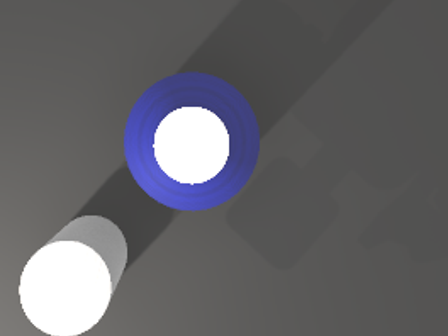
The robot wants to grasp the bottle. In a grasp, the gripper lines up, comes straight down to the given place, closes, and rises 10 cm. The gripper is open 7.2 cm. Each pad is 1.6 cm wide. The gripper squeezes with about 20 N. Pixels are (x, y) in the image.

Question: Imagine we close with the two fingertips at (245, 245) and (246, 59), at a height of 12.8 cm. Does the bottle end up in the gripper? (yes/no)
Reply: no
